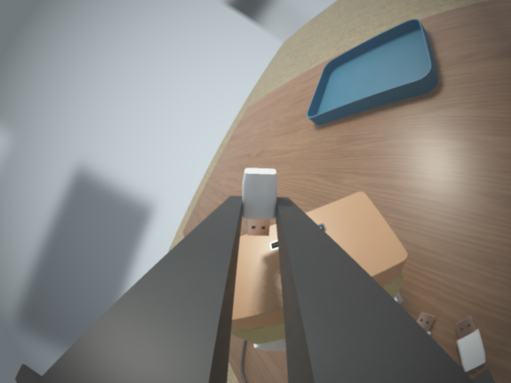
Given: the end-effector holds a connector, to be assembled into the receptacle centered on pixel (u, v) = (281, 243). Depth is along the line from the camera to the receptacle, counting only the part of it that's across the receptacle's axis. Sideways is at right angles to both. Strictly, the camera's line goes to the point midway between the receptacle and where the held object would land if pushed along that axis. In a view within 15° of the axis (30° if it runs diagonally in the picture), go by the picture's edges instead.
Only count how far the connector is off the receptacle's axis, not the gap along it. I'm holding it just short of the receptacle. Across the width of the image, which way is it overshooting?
To the left.
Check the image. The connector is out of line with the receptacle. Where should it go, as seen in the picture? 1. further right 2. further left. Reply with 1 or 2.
1
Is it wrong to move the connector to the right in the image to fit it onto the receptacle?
No
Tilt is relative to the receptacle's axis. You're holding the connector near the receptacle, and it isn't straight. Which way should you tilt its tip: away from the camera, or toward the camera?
away
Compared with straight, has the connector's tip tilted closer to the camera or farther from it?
Closer to the camera.
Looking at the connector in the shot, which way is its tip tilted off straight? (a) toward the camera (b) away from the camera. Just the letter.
a
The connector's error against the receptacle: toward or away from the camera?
Away
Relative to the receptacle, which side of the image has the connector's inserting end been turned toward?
Left
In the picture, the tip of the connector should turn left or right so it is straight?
right
